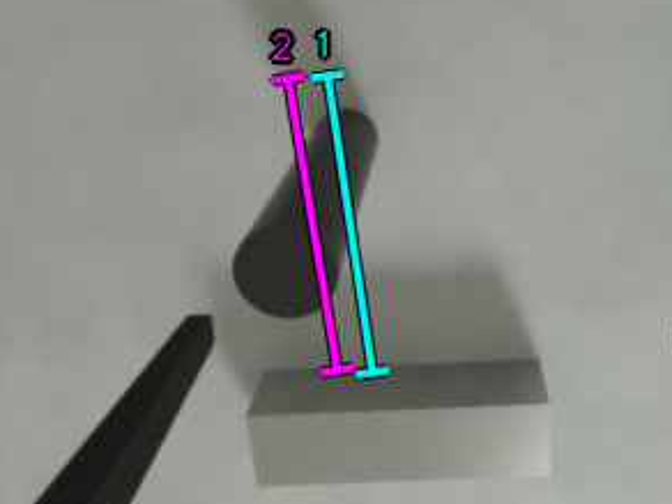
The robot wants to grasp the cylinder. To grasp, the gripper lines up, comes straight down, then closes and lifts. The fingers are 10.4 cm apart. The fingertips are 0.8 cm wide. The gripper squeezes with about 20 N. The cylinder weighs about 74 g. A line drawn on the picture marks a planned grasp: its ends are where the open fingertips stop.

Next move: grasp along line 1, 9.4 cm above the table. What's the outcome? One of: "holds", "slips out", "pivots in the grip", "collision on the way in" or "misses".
slips out
